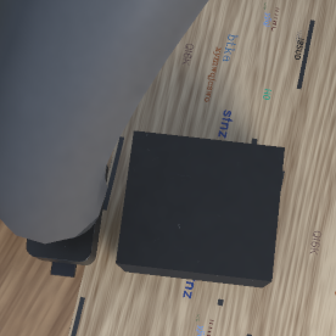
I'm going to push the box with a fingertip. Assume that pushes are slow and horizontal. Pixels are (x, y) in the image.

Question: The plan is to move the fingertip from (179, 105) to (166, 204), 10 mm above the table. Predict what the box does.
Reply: It slides, and turns counterclockwise by about 30° (seen from above).
